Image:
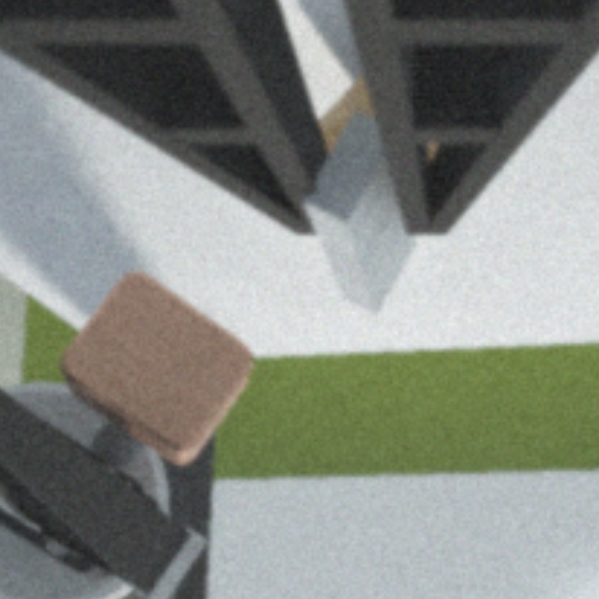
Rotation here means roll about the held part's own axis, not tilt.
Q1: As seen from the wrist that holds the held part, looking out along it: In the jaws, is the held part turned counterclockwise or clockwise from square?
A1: clockwise

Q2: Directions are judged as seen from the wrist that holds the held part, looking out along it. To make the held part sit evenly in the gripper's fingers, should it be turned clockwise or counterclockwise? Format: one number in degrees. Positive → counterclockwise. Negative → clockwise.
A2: 28.1
